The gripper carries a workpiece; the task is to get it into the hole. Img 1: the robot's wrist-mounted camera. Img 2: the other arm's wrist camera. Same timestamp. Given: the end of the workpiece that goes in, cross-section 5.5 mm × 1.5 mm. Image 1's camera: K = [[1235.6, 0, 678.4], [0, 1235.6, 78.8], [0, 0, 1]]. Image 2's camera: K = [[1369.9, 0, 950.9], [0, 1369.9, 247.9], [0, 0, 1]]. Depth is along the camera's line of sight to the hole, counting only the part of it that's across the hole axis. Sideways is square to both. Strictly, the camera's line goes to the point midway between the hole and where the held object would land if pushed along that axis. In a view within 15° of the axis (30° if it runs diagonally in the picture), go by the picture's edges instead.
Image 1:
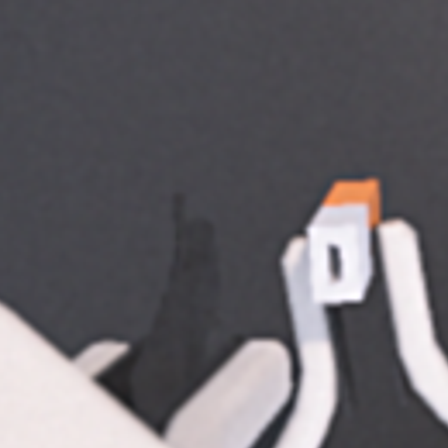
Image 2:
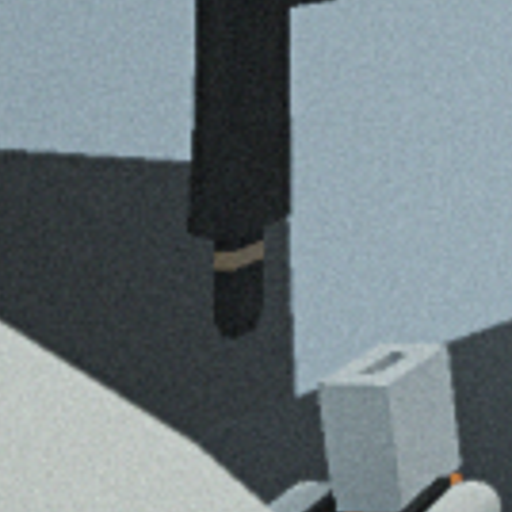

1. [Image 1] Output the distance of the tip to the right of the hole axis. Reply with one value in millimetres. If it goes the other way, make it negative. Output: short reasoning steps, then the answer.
Tip at (205, 239), hole at (335, 264)
Gap along the axis ≈ 0.7 mm
Pushed straight in, it lands at (207, 238)
Its miss has a component of 126.4 px left
Scale that way ≈ 7.96 px/mm
Offset = 126.4 / 7.96 = 15.9 mm
Answer: -15.9

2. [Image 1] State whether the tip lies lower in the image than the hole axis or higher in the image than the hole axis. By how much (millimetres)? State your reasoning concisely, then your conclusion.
Tip at (205, 239), hole at (335, 264)
Gap along the axis ≈ 0.7 mm
Pushed straight in, it lands at (207, 238)
Its miss has a component of 30.3 px toward the top of the picture
Scale that way ≈ 7.46 px/mm
Offset = 30.3 / 7.46 = 4.1 mm
Answer: 4.1 mm higher
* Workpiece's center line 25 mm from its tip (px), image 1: (190, 300)
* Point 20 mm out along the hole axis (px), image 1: (310, 315)
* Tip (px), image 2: (240, 333)
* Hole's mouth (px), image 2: (384, 363)
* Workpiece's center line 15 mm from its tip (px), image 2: (242, 169)
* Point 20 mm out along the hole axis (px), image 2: (355, 127)
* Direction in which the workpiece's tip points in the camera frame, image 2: [-0.16, 0.95, 0.28]
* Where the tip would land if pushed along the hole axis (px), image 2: (242, 340)
